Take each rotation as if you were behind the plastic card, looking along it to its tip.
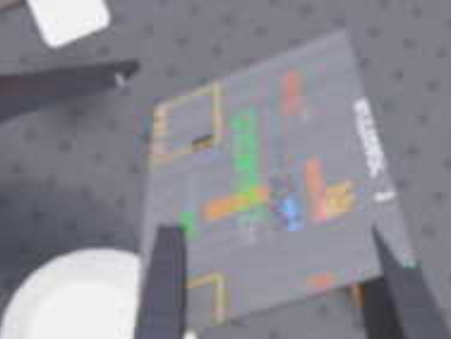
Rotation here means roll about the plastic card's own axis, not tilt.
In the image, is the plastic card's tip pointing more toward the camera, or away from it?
away
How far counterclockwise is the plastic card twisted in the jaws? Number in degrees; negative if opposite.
25
